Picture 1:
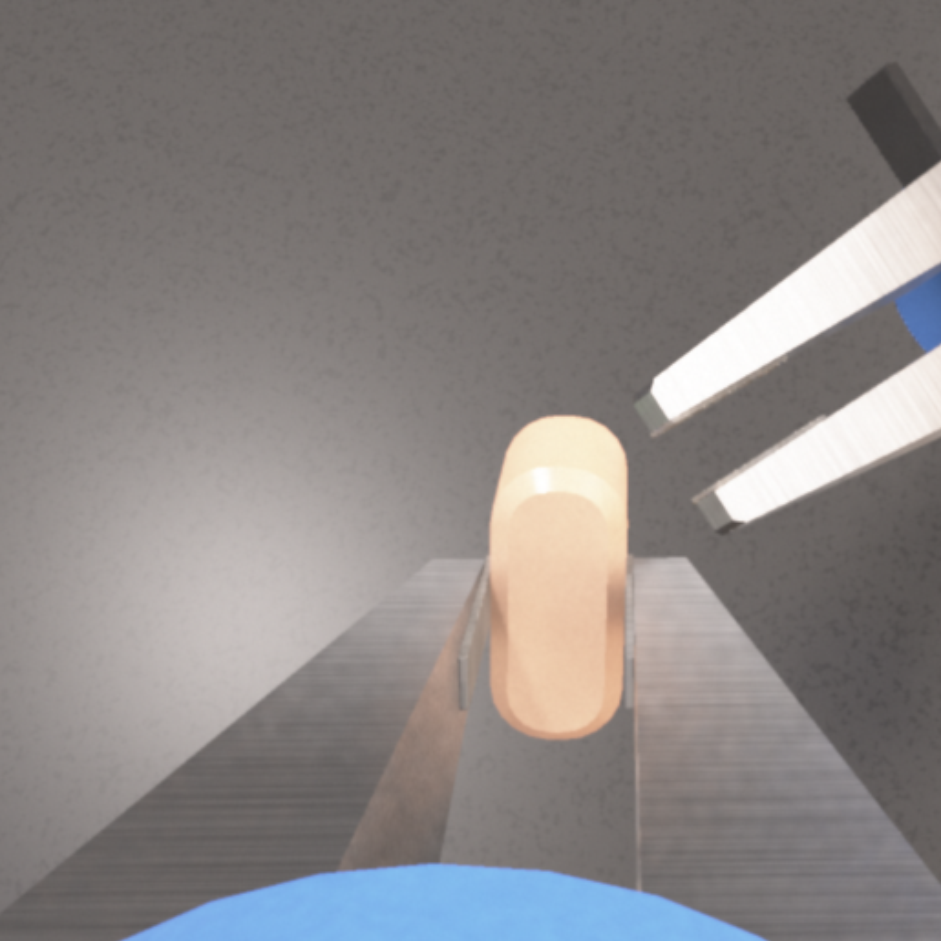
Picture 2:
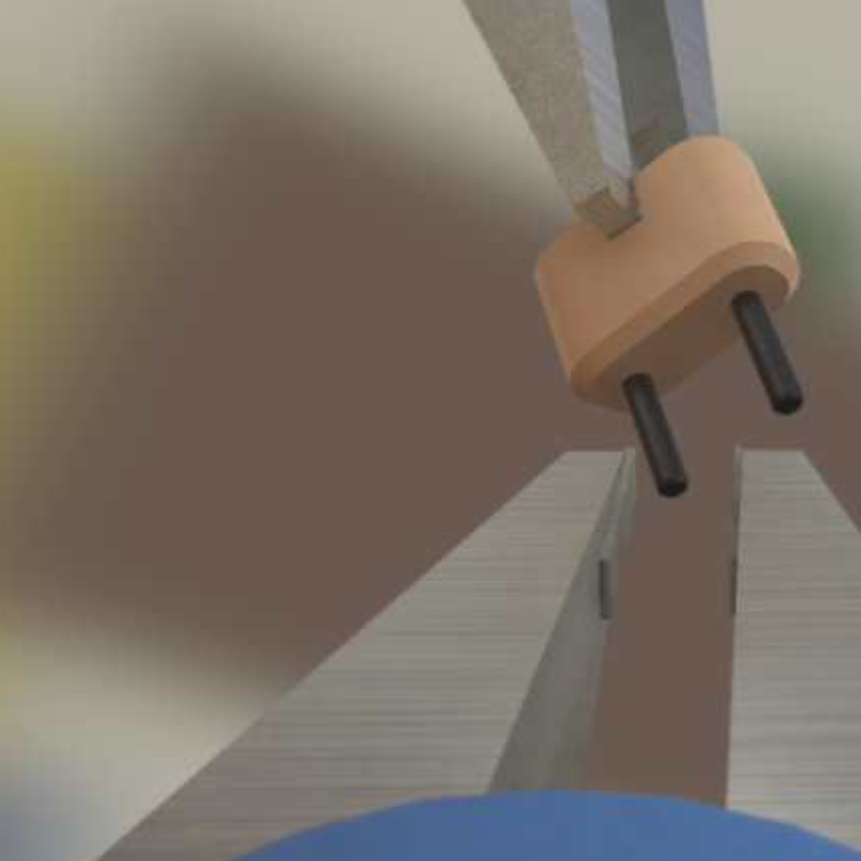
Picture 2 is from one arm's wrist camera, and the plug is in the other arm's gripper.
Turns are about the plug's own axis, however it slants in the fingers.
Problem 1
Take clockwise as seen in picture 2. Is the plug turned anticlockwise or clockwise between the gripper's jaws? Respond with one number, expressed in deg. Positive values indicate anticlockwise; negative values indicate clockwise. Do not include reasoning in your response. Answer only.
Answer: 2
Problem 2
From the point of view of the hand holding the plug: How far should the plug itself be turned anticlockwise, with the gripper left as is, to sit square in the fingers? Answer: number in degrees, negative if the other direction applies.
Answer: 2
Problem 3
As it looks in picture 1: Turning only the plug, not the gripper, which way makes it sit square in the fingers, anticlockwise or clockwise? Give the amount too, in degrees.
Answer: anticlockwise, 2 deg
